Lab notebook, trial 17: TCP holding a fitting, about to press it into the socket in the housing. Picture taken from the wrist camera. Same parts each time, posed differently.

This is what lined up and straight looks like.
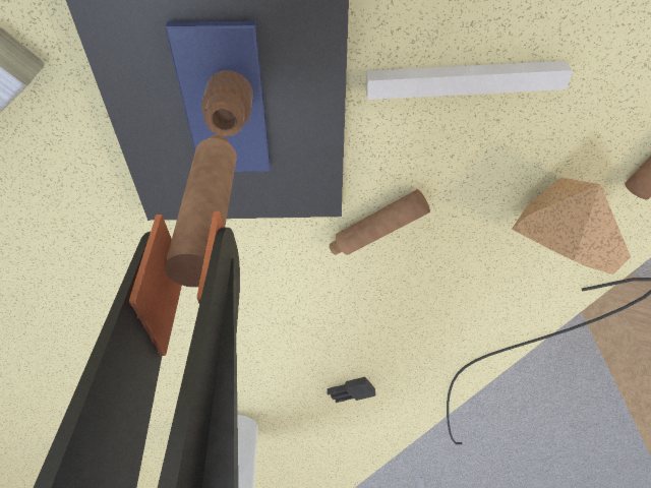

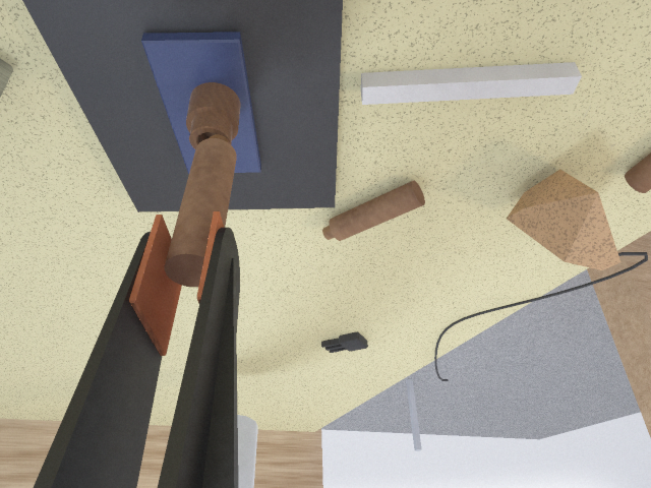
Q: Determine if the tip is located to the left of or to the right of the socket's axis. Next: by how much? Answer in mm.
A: right, 2.9 mm
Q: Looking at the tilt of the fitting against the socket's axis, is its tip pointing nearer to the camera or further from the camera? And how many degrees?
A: further, 10 deg
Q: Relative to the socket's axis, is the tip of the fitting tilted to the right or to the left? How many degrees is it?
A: right, 3 deg
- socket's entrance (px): (210, 142)

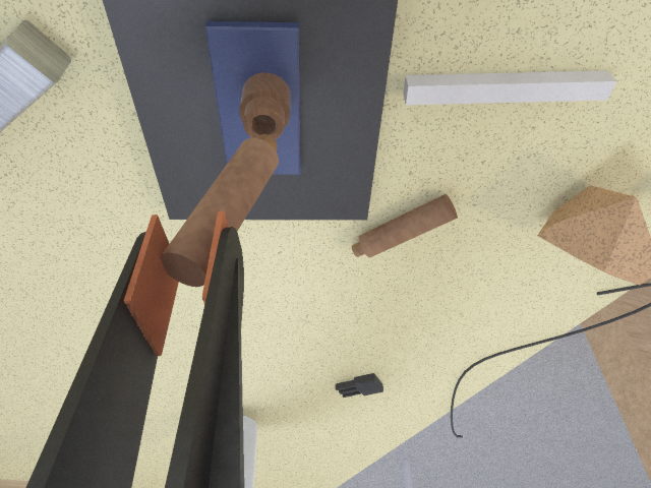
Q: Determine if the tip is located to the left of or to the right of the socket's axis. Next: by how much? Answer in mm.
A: right, 1.8 mm
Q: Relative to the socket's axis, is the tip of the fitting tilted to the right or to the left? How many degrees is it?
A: right, 19 deg
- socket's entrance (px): (263, 126)

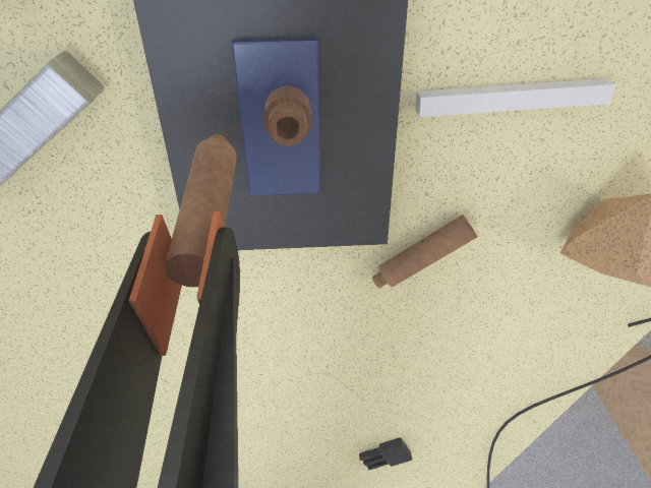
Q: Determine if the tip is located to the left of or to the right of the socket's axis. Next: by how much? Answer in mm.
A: left, 23.4 mm
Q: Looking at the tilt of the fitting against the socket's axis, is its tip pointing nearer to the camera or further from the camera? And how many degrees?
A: nearer, 11 deg
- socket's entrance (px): (287, 128)

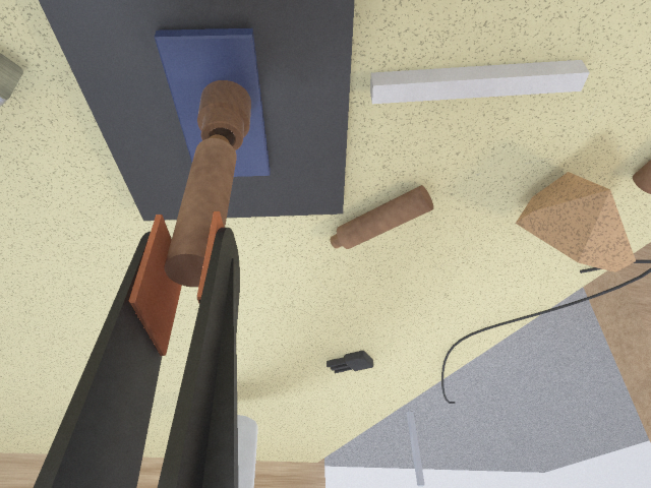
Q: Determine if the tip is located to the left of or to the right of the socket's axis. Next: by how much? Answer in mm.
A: left, 0.9 mm
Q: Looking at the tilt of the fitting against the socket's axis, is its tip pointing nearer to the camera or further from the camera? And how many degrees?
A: further, 7 deg
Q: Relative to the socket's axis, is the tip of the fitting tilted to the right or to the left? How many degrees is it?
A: right, 3 deg
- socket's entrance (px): (222, 138)
